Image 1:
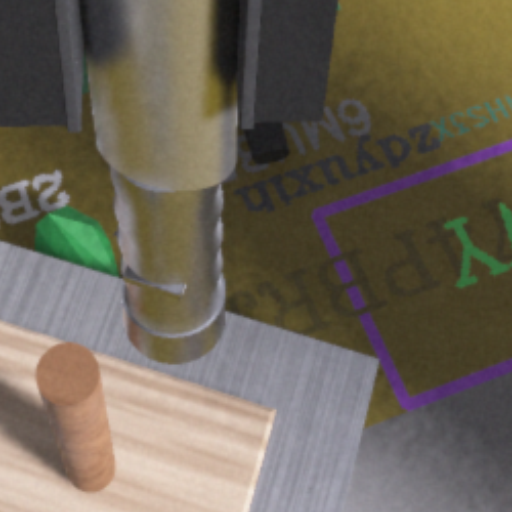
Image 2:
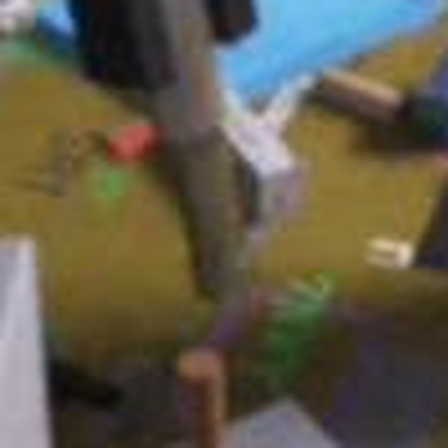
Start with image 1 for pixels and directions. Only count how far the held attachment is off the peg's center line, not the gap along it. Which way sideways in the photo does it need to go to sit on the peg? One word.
left
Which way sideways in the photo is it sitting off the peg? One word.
right
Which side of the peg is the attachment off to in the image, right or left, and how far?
Right, 16 mm
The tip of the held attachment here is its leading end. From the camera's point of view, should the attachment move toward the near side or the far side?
Toward the near side.
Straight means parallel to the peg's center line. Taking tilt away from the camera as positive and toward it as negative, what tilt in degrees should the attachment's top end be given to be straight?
-9.8°
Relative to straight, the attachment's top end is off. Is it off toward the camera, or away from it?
away
